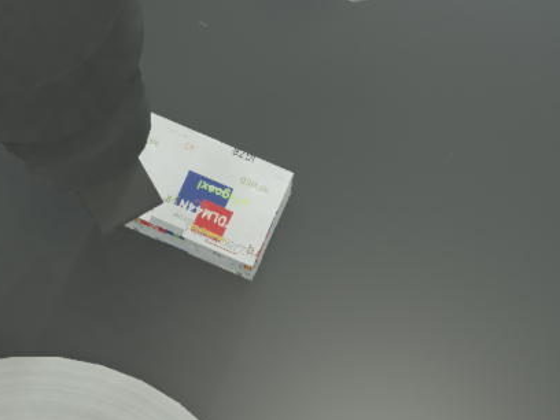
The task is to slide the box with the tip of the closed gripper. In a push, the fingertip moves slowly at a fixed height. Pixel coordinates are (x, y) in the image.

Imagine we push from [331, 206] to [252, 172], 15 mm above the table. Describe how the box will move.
It slides, and turns counterclockwise by about 25° (seen from above).
